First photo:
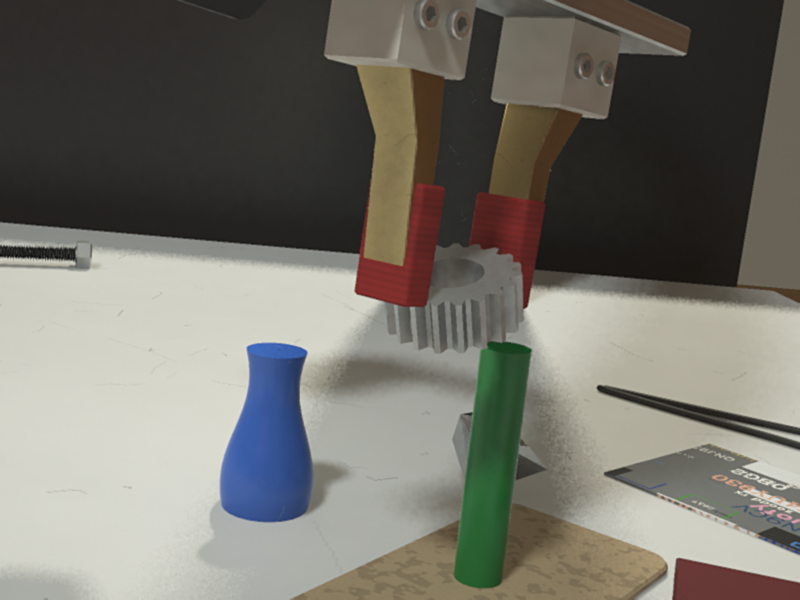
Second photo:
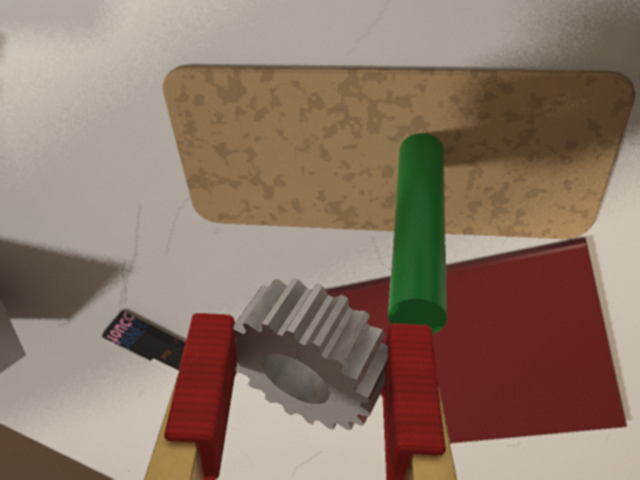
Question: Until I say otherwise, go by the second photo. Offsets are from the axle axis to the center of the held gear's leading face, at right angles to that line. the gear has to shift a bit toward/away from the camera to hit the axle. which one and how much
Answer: away, 1.9 mm
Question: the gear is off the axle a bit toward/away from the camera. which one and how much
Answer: toward, 1.9 mm
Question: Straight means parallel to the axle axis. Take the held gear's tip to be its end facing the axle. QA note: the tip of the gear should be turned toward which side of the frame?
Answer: Left
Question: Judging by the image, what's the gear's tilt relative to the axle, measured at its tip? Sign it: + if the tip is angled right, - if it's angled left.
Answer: 18.9°
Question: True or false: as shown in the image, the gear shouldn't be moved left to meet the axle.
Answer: True
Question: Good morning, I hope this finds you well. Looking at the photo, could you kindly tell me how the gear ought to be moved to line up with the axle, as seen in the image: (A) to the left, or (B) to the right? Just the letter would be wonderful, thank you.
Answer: B
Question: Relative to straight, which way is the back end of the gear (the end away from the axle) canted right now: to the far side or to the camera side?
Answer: Far side
